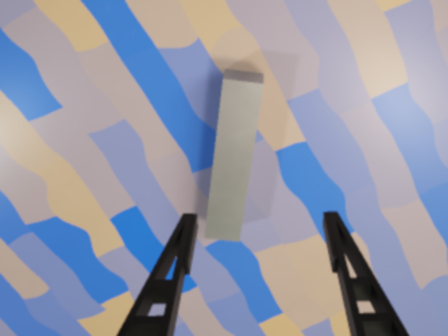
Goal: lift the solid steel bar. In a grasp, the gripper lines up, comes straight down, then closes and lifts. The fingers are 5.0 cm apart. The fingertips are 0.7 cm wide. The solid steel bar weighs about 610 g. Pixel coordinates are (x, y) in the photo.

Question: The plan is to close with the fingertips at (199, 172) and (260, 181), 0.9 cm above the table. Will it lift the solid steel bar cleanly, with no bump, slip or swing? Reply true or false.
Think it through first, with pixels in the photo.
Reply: Way in: clear.
The fingers overlap it by 0.9 cm from their tips.
Width at the pads: 2.9 cm
Once gripped, the pads press on it head-on.
Weight: about 610 g
Center of mass: (232, 159), 1.7 cm horizontally from the middle of where it's gripped
The pads can hold that.
Answer: true
